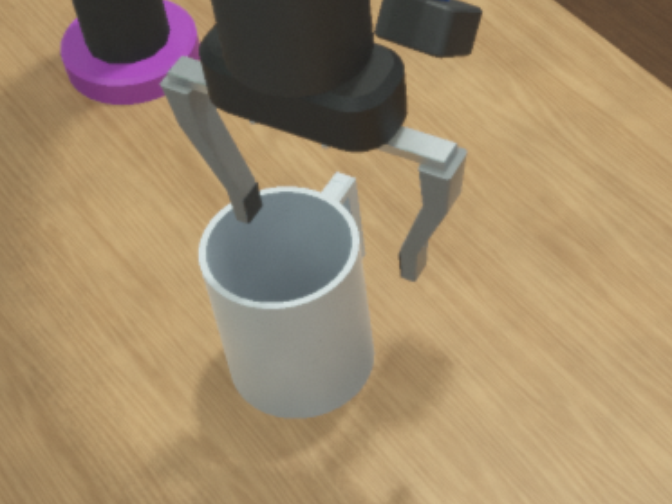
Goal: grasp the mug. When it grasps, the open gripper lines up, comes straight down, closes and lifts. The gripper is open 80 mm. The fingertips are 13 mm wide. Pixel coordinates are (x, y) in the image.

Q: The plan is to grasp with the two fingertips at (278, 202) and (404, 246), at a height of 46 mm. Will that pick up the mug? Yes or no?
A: Yes
